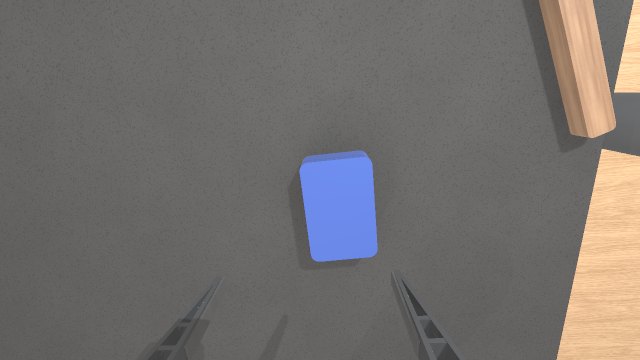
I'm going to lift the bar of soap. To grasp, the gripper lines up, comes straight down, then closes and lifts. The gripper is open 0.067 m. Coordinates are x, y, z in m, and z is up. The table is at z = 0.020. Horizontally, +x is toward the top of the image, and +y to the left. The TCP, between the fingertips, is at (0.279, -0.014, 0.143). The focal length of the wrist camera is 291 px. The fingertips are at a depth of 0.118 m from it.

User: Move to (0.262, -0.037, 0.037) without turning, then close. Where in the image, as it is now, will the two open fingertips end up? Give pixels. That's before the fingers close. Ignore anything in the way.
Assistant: (301, 216) and (388, 212)

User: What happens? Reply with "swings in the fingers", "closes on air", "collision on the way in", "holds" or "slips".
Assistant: holds
